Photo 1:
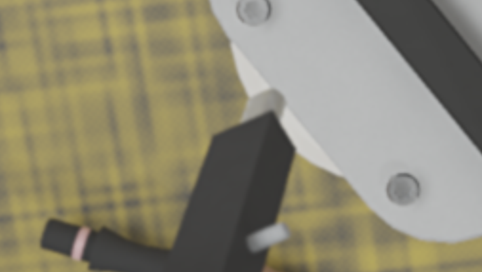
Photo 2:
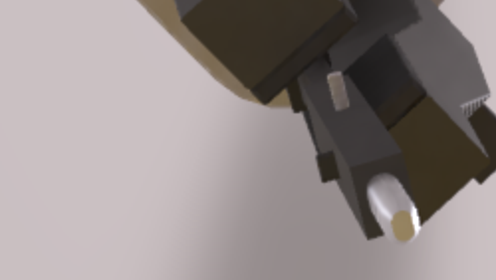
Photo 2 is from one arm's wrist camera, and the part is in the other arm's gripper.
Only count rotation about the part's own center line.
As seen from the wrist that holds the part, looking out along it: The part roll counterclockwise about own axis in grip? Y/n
yes

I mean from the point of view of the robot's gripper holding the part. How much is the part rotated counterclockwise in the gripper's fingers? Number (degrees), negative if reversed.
28

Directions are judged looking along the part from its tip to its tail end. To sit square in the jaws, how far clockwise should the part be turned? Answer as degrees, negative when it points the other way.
-28

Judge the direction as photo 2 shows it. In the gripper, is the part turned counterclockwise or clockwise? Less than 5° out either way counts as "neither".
clockwise
